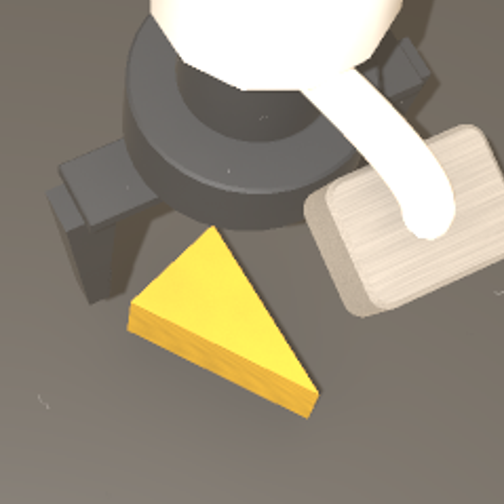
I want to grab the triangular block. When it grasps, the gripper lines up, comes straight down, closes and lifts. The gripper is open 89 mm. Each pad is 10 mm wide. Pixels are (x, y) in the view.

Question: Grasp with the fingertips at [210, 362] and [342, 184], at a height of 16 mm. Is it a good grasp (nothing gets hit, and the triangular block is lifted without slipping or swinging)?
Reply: Yes
